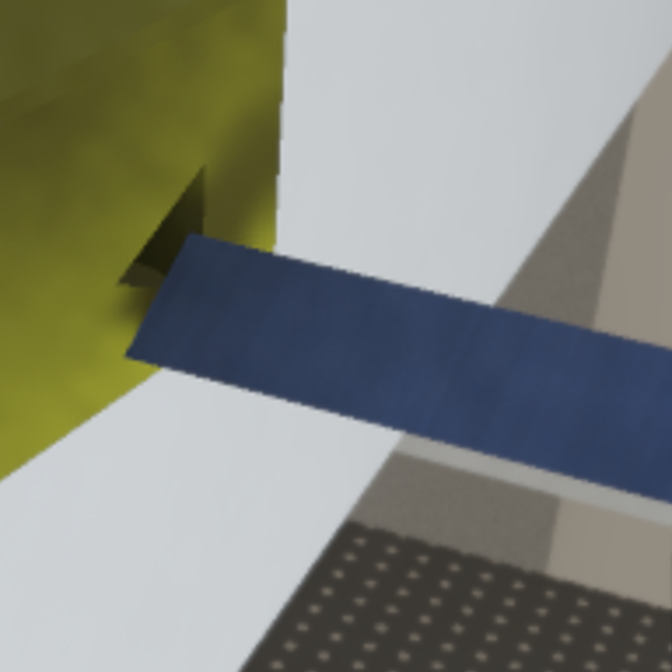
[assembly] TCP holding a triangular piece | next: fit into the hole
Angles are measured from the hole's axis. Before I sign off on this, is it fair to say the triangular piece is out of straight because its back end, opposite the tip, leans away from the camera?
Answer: No
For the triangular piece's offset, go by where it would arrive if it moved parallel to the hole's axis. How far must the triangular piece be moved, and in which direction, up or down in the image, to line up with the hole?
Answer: 5.6 mm up
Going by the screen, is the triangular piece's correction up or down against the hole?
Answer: The correction is up on the screen.
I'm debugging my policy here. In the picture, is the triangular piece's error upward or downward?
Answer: Downward
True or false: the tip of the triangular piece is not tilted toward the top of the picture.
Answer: True
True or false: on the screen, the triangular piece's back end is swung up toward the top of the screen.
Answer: True
